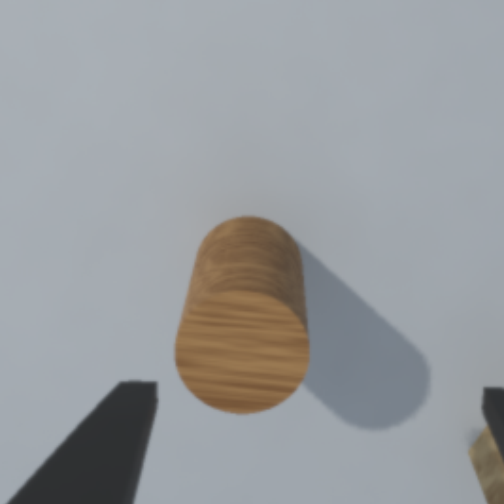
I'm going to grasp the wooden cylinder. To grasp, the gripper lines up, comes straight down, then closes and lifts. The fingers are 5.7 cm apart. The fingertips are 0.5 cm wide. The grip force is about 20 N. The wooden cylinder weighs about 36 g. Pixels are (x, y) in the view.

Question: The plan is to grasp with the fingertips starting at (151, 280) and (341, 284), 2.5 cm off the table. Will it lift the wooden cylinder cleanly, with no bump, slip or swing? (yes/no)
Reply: yes
